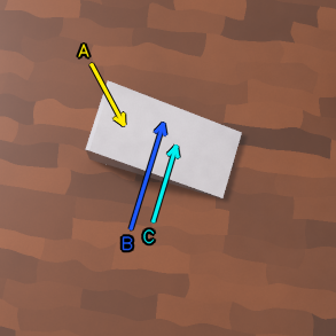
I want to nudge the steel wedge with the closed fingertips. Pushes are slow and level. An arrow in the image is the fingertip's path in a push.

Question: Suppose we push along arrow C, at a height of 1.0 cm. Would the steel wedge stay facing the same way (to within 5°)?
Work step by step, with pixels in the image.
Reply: The push goes from (153, 221) to (175, 146).
In the image, it goes mostly up.
The center of mass is at (148, 137).
The push's line passes right of the center of mass.
Pushing up, right of the center of mass, turns it counterclockwise.
Answer: No
